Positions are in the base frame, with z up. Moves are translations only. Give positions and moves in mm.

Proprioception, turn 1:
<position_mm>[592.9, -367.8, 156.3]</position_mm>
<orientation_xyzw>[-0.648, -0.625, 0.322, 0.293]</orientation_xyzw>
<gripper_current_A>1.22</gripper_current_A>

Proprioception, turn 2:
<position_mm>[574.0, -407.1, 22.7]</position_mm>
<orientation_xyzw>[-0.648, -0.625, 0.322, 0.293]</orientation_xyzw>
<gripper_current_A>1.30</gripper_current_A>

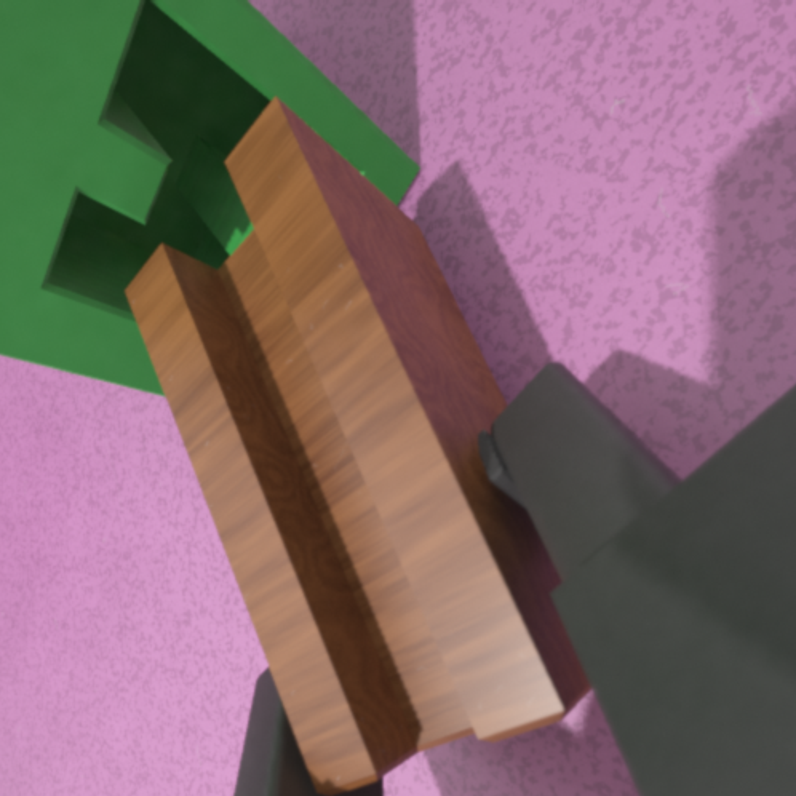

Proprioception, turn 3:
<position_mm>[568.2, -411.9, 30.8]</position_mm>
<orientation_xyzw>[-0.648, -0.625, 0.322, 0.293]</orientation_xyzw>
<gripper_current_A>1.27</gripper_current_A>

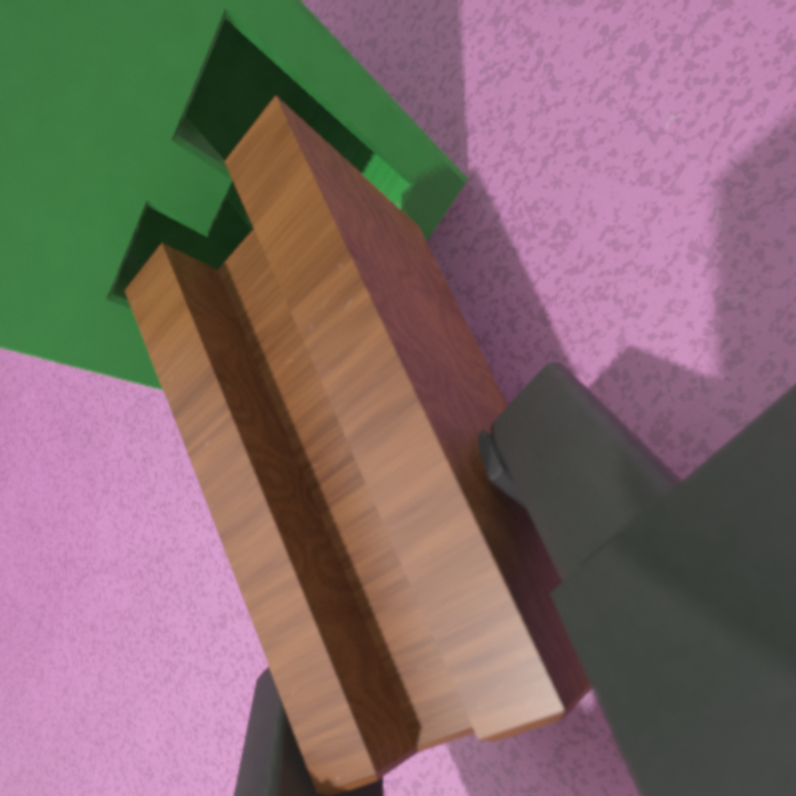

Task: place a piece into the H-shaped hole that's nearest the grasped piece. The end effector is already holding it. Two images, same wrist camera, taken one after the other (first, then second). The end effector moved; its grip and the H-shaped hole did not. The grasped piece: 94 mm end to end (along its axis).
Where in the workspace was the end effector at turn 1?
[592.9, -367.8, 156.3]
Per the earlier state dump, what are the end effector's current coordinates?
[568.2, -411.9, 30.8]
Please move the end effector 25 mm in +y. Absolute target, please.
[568.2, -386.9, 30.8]
